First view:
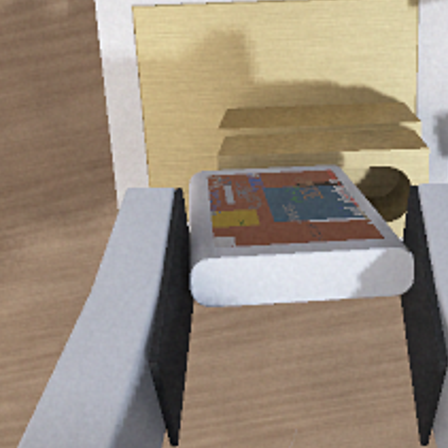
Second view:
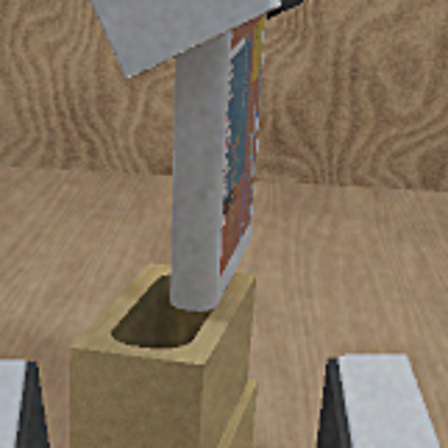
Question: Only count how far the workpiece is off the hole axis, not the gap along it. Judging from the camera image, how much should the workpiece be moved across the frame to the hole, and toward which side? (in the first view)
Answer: 13.4 mm toward the right
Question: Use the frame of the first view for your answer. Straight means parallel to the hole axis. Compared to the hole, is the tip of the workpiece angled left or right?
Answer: Left.
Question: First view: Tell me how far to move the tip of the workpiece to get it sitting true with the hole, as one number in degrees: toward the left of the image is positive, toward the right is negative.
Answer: -8°
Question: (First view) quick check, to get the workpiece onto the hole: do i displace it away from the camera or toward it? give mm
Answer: away from the camera, 4.3 mm
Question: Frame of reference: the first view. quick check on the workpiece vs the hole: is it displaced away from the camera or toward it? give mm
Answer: toward the camera, 4.3 mm
